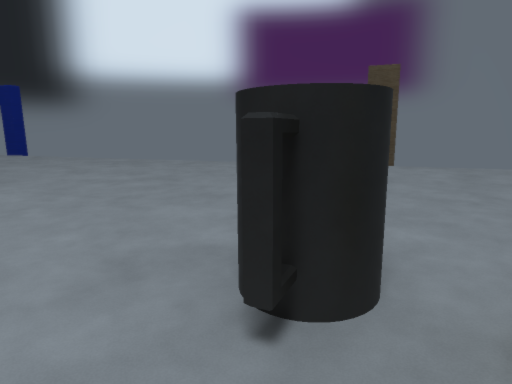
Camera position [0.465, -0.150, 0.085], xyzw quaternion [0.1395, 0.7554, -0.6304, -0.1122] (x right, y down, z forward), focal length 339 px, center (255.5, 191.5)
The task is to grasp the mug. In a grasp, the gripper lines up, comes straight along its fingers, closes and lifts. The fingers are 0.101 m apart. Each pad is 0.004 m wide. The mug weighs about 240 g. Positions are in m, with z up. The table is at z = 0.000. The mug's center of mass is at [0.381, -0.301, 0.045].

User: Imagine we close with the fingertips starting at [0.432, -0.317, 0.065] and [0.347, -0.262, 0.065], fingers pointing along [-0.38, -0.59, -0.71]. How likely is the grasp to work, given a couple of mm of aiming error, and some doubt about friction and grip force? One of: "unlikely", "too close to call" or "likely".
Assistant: too close to call
